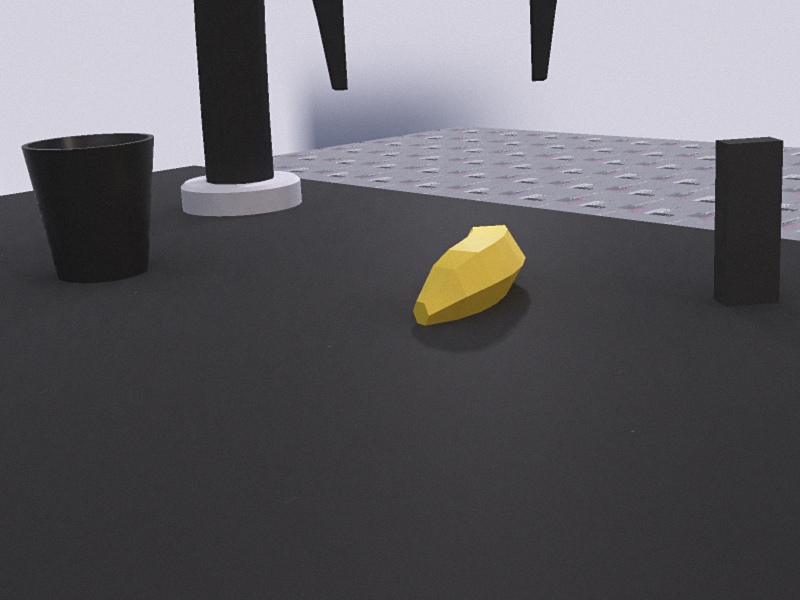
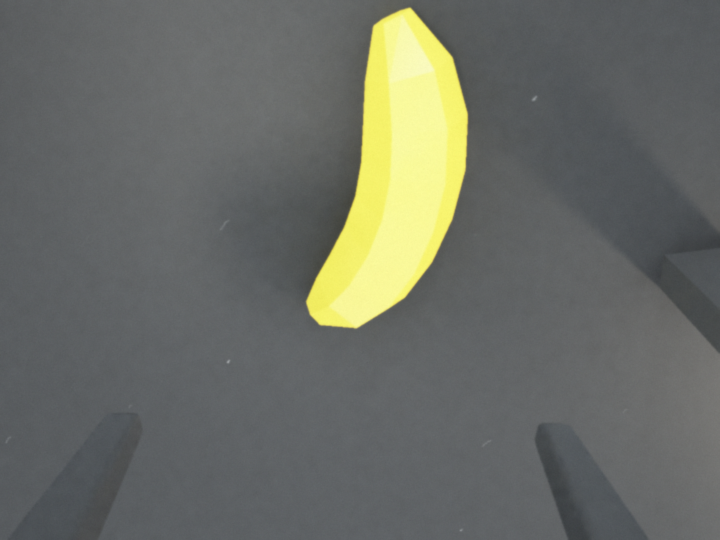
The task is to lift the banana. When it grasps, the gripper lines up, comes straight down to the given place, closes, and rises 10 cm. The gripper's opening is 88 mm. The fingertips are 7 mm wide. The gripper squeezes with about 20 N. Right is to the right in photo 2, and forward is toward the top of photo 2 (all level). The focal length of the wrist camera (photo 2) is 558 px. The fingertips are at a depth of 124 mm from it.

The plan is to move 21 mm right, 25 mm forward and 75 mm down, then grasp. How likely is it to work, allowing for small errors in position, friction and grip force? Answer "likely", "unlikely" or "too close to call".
unlikely
